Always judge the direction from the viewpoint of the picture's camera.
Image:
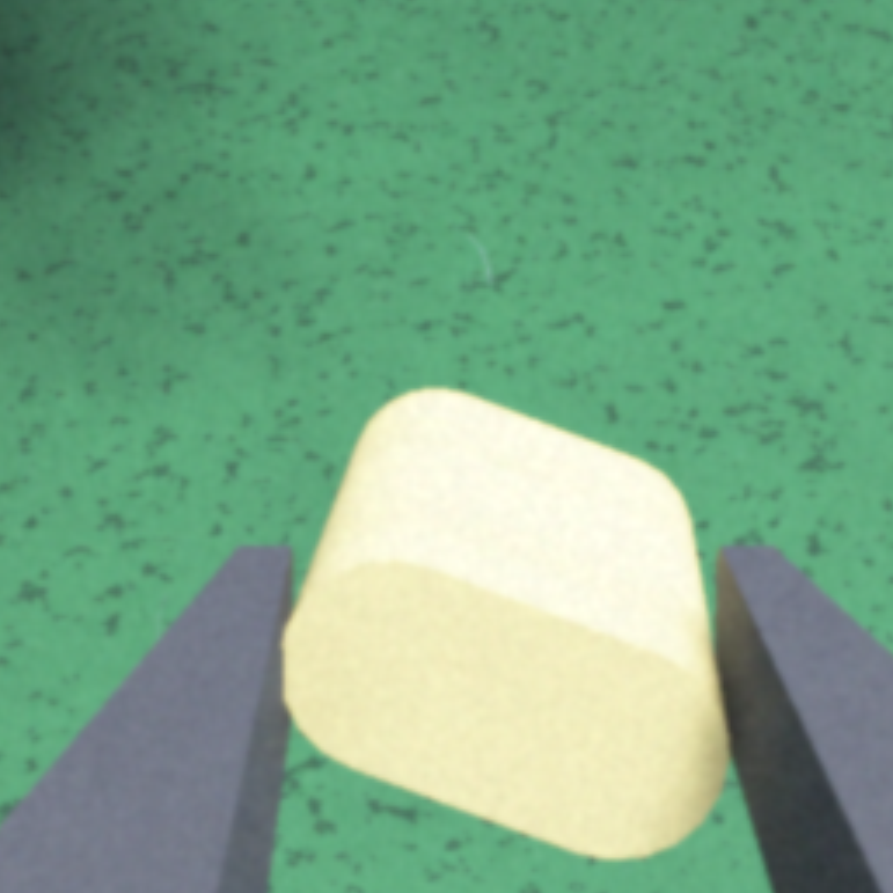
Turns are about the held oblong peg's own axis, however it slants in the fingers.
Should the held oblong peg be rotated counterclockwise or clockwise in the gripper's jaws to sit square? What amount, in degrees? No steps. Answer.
counterclockwise, 21°
